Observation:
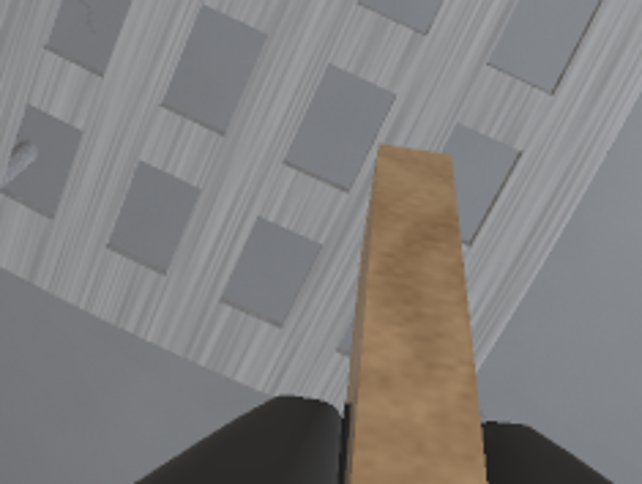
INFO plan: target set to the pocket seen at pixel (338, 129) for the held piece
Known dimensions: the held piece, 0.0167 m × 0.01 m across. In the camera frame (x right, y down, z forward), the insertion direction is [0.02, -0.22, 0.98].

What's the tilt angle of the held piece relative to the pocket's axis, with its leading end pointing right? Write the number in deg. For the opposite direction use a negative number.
-1

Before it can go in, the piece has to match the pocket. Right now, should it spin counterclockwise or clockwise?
clockwise

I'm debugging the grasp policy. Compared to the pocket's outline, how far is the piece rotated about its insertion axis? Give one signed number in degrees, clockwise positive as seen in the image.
-16°

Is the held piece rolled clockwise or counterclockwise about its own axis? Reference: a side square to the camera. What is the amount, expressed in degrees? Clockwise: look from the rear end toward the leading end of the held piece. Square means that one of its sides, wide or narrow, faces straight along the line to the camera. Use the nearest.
Clockwise, 9 deg

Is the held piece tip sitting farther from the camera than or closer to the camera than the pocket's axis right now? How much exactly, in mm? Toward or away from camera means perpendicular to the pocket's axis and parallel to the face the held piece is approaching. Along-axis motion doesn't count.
Farther, 3.3 mm

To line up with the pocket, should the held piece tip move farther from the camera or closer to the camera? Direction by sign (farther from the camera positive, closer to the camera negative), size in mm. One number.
-3.3

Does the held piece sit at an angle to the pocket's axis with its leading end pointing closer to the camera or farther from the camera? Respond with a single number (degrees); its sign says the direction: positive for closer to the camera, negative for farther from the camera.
3
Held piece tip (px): [405, 203]
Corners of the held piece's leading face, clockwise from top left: [378, 143], [451, 154], [430, 259], [361, 249]
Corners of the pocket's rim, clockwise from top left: [328, 62], [397, 94], [348, 193], [281, 163]
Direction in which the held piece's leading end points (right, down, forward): [0.01, -0.27, 0.96]
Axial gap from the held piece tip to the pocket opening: 16.6 mm
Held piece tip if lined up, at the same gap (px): [327, 168]
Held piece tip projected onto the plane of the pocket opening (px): [407, 161]
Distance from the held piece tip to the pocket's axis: 11.9 mm
